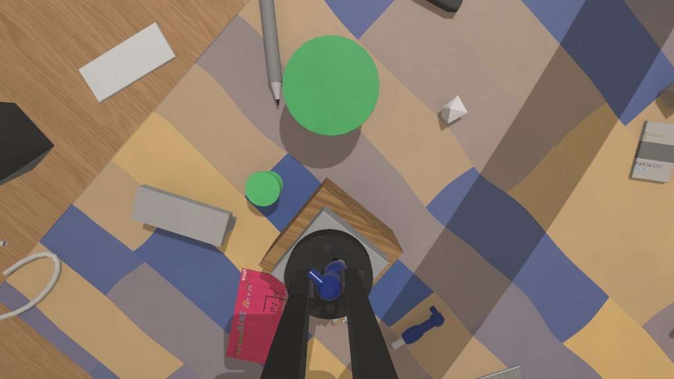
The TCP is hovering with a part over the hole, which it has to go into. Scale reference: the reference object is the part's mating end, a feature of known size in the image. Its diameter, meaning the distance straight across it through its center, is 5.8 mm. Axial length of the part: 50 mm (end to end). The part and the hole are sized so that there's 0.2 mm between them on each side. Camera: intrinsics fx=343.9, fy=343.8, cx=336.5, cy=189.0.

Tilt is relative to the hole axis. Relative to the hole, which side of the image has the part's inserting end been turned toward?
Right
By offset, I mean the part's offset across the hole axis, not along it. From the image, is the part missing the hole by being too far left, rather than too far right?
No
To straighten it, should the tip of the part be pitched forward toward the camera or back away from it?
The tip should be pitched forward toward the camera.
